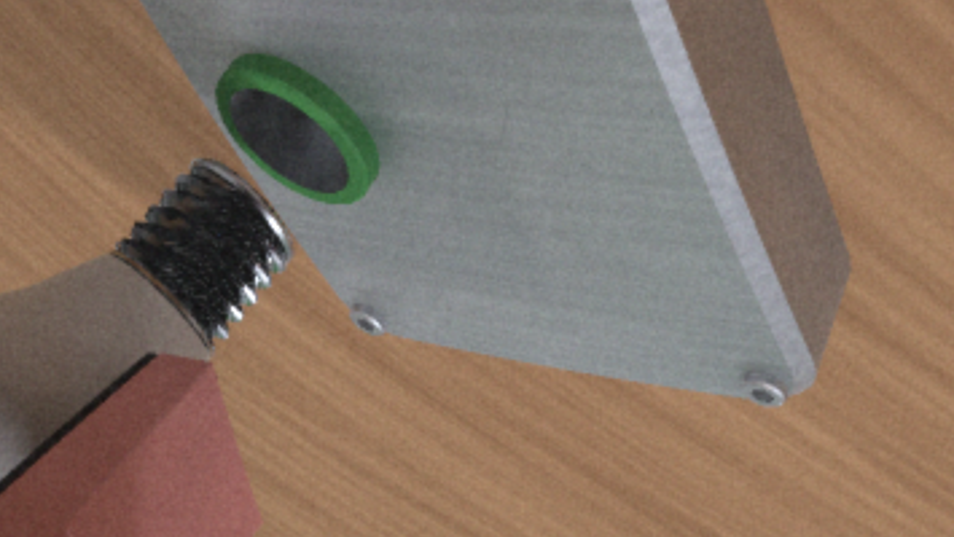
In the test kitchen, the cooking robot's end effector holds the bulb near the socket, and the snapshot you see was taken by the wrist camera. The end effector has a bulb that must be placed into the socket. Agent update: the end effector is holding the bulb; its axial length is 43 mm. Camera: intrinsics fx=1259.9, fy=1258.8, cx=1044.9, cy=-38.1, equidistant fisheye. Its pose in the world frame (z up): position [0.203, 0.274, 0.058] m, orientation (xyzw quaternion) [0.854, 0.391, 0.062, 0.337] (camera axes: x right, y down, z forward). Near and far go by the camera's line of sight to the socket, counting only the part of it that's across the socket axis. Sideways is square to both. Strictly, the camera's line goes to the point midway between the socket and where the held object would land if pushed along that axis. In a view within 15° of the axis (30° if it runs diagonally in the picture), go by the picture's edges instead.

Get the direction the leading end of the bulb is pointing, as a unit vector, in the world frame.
[0.13, 0.09, -0.99]

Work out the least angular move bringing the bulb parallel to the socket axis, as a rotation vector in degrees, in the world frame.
[-5, 8, 0]

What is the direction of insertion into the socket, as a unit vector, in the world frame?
[0.00, 0.00, -1.00]

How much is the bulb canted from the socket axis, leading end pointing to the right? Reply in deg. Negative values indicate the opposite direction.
8
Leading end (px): x=245, y=207
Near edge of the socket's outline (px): x=307, y=114
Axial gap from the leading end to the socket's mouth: 8.7 mm
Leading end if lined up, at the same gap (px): x=244, y=206
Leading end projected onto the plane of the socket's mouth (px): x=288, y=144
